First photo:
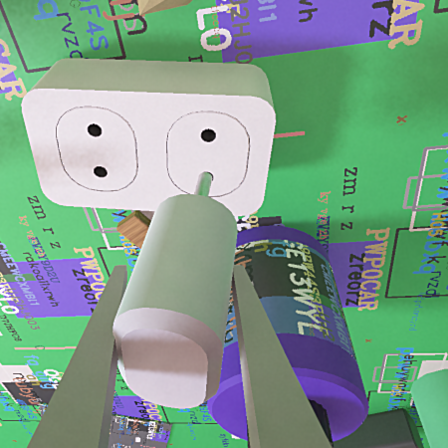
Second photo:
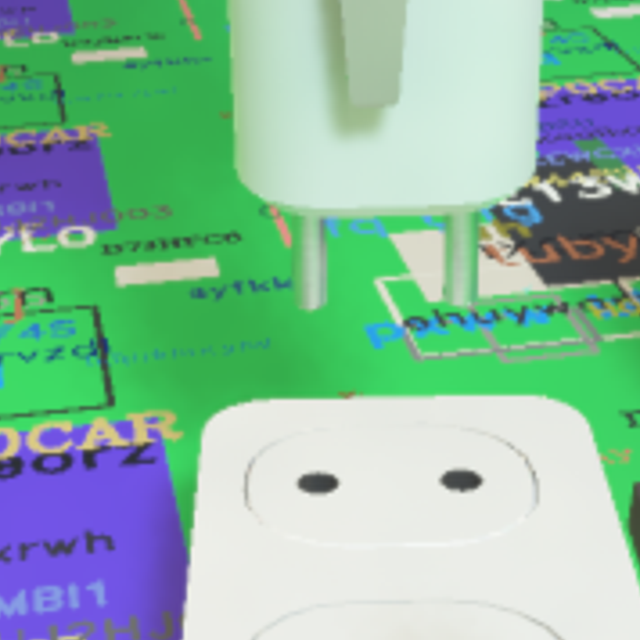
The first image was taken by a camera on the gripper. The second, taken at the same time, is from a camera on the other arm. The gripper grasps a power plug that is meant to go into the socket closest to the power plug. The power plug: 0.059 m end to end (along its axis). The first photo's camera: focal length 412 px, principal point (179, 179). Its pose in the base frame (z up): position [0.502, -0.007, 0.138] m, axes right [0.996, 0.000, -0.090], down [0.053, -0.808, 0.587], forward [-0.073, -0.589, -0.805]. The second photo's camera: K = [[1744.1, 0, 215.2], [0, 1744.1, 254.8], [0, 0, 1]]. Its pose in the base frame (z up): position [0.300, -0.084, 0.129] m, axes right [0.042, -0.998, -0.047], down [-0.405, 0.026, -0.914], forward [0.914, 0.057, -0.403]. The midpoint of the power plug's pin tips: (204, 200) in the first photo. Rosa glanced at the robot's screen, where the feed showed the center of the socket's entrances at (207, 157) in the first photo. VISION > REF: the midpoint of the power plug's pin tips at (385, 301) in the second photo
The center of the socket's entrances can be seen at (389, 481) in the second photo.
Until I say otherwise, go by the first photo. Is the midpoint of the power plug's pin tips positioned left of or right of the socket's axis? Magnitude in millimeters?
0 mm
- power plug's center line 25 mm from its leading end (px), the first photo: (191, 255)
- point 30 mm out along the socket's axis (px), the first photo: (204, 208)
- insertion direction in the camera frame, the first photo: [0.09, -0.59, 0.80]
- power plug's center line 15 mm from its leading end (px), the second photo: (384, 197)
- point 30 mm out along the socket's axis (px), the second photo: (387, 276)
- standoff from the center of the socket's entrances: 27 mm
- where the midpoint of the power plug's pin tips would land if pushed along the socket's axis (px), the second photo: (386, 481)
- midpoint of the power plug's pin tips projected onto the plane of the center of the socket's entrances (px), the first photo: (207, 156)
